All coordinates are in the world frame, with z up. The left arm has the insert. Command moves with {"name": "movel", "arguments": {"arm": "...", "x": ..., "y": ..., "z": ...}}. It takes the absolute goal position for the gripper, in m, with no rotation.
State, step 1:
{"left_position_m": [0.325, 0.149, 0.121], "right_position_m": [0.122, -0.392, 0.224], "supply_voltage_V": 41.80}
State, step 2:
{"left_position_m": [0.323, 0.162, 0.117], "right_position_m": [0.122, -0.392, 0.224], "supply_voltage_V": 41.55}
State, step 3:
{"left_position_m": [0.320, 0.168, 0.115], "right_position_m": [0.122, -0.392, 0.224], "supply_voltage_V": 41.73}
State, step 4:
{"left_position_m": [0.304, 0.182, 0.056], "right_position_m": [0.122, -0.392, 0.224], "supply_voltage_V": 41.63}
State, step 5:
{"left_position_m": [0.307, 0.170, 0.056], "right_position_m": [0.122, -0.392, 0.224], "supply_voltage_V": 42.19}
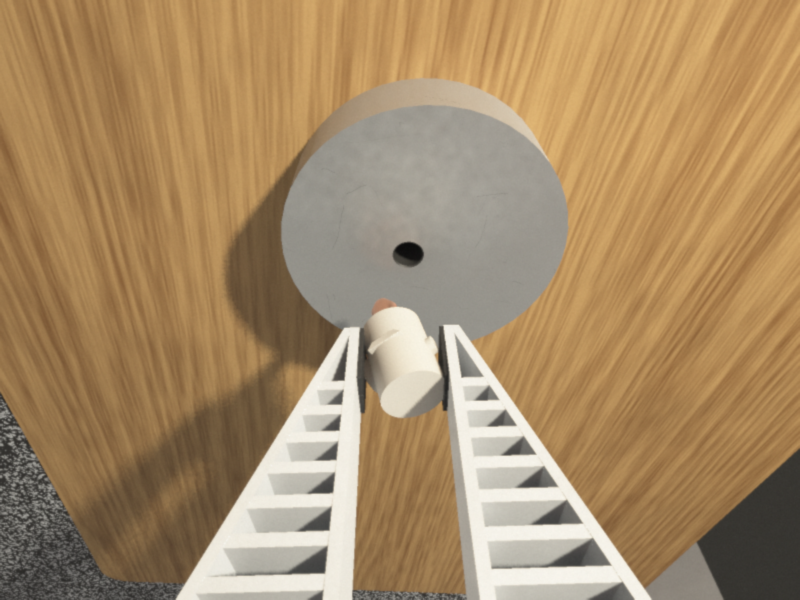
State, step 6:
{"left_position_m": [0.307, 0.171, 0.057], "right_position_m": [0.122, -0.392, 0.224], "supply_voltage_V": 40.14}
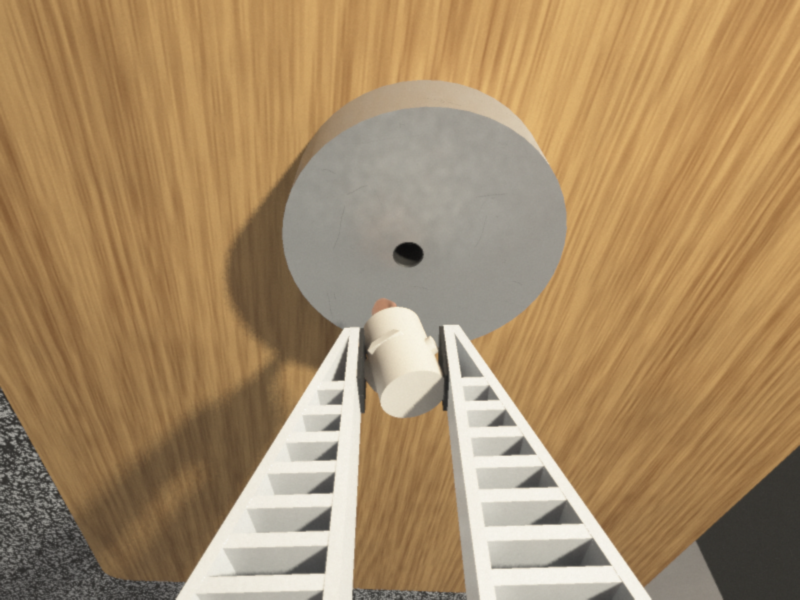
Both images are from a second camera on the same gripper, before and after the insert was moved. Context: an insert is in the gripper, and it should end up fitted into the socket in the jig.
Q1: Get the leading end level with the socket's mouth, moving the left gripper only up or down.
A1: {"name": "movel", "arguments": {"arm": "left", "x": 0.307, "y": 0.171, "z": 0.043}}
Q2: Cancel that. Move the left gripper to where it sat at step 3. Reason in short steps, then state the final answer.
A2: Now at [0.307, 0.171, 0.057]
Move by [0.013, -0.003, 0.058]
x: 0.307 + 0.013 = 0.320
y: 0.171 - 0.003 = 0.168
z: 0.057 + 0.058 = 0.115
Answer: {"name": "movel", "arguments": {"arm": "left", "x": 0.320, "y": 0.168, "z": 0.115}}
